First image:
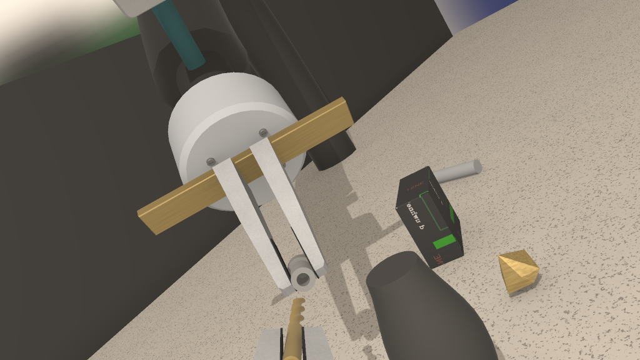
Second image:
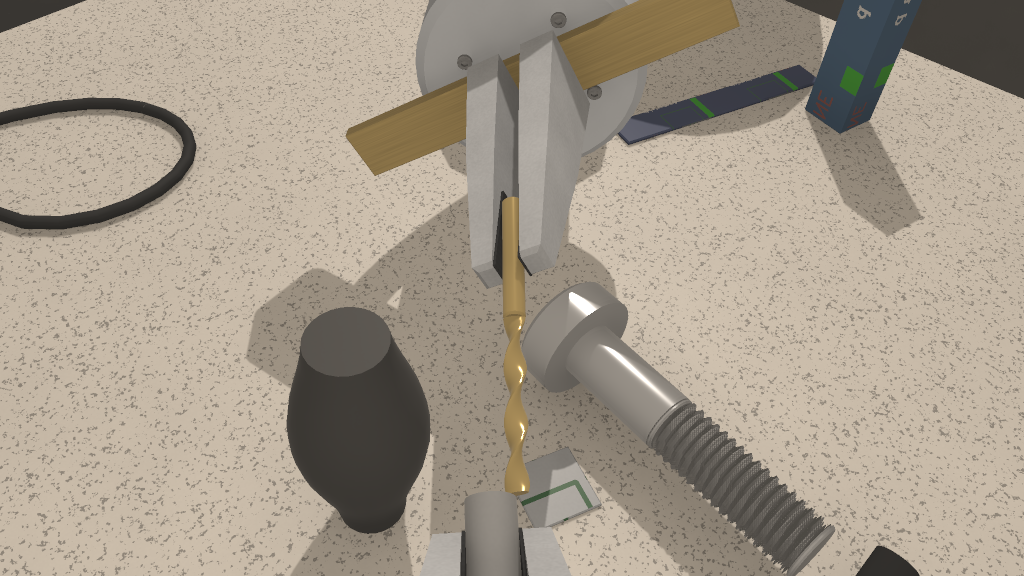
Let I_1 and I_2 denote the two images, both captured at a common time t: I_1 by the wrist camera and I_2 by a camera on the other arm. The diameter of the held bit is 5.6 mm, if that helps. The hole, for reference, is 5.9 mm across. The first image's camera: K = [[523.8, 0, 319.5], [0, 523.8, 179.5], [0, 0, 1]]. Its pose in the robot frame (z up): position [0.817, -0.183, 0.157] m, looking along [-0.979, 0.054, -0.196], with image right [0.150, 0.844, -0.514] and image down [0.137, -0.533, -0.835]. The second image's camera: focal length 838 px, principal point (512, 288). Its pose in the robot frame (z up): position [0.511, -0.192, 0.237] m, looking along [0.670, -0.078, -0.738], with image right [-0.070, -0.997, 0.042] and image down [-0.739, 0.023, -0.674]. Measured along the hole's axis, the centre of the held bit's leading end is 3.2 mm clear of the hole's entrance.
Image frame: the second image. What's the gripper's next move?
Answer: Tilt the held bit's rear end 3° left, pivoting on its leading end. Move the held bit 5.8 mm left and 6.6 mm toward the camera. Then guide it straight in.
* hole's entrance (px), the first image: (303, 279)
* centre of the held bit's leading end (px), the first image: (299, 300)
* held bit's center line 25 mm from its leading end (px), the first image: (297, 316)
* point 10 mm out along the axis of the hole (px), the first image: (304, 284)
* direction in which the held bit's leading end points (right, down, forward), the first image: [-0.01, 0.00, 1.00]
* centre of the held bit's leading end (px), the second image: (517, 493)
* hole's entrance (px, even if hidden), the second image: (490, 499)
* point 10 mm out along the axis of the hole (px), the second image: (488, 454)
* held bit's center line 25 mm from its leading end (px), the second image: (515, 387)
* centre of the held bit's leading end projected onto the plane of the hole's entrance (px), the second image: (518, 508)
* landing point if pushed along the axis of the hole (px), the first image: (298, 299)
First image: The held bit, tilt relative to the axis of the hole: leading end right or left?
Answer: right
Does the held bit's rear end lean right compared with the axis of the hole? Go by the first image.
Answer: no
